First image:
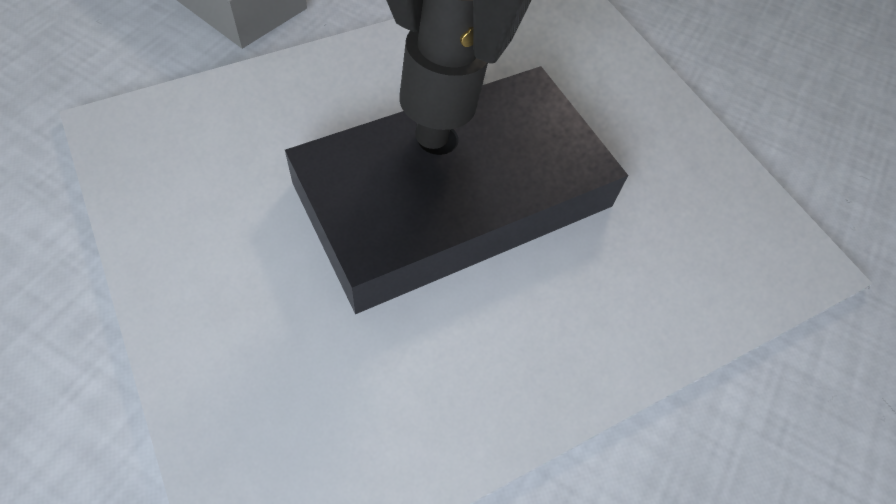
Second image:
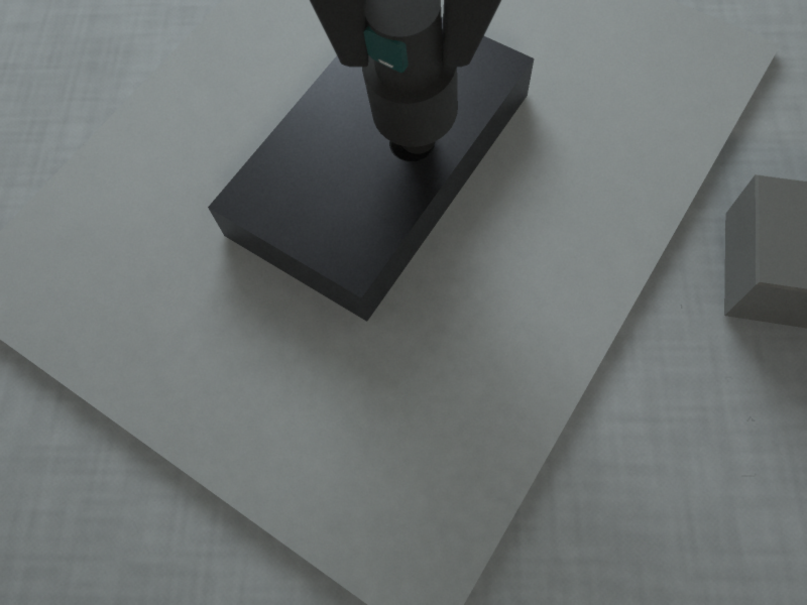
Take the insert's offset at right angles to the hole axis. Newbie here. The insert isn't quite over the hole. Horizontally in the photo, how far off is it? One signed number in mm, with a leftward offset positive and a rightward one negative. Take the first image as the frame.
+1.9 mm
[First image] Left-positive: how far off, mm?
1.9 mm
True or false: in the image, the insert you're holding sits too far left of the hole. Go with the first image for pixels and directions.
True
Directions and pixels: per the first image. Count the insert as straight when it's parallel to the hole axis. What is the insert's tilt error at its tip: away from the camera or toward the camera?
The tip is off by 3° toward the camera.
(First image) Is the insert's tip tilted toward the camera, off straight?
Yes.
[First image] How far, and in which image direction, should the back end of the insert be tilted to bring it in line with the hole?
4° to the left
